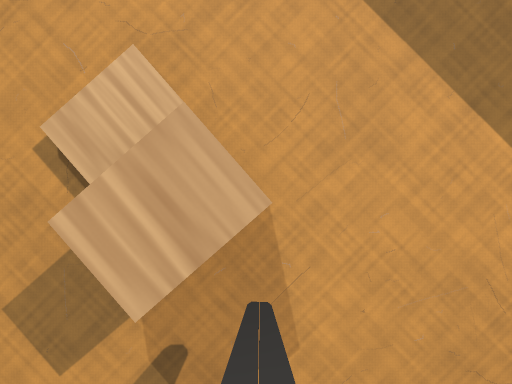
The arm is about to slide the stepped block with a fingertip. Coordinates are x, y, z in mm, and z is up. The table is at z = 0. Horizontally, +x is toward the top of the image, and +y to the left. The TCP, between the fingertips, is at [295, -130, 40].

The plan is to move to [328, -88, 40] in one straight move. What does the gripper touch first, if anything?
The stepped block

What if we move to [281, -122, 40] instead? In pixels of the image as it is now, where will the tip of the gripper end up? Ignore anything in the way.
[236, 348]

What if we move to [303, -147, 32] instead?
[307, 276]
